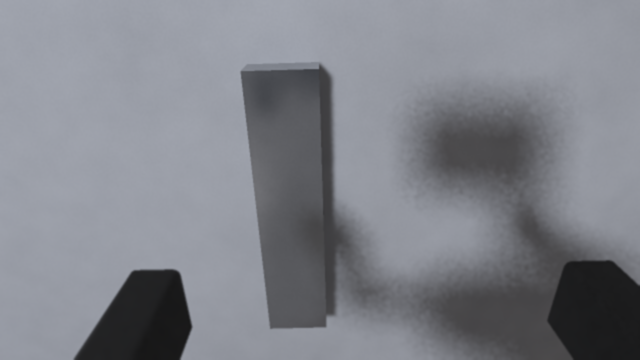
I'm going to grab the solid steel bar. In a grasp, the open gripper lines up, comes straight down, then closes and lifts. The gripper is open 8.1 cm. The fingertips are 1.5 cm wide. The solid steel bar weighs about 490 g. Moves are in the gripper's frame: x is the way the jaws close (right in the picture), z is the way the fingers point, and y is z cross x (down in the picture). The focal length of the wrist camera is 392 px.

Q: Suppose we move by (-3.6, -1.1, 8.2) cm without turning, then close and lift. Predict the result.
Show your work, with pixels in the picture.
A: Open fingertips: (153, 134) and (357, 129)
Their height above the table: 2.0 cm
Way in: clear.
Between the pads: nothing. They close 0.5 cm short of it.
Answer: The fingers miss it, and close on air.

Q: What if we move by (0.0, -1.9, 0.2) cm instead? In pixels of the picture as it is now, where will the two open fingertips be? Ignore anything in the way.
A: (173, 223) and (572, 215)

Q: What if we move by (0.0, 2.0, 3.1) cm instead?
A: (227, 277) and (485, 272)
